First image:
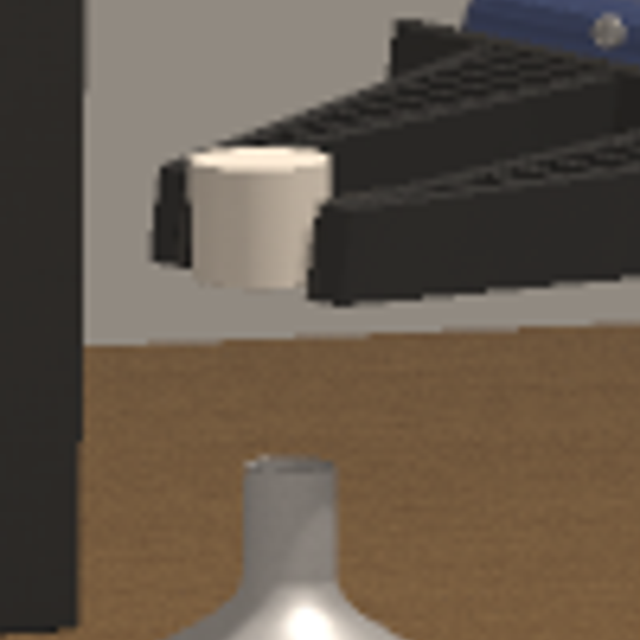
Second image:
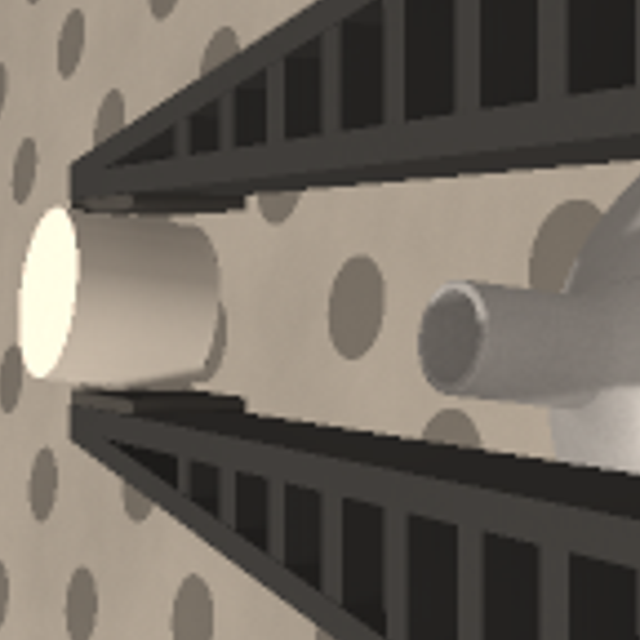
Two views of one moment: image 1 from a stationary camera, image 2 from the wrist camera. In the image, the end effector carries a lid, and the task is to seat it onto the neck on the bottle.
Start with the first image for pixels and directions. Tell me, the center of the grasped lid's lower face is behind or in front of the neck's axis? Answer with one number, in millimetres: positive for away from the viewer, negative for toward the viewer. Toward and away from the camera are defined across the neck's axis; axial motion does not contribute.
-8.1
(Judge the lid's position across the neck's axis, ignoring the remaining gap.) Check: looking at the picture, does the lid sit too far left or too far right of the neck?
Too far left
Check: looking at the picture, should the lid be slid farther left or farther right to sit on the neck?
Farther right
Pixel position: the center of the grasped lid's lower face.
[260, 277]
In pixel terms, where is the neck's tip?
[291, 464]
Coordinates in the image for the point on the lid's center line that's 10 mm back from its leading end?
[259, 203]
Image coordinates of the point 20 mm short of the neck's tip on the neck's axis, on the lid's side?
[294, 318]
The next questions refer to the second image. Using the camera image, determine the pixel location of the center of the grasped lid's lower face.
[185, 309]
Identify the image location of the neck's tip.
[450, 336]
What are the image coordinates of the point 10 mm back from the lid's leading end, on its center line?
[98, 298]
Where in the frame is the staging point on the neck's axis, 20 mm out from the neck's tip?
[282, 315]
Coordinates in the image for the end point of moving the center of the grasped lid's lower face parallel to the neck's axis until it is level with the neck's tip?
[401, 336]
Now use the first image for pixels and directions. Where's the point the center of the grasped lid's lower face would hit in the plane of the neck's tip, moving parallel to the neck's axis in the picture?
[256, 475]
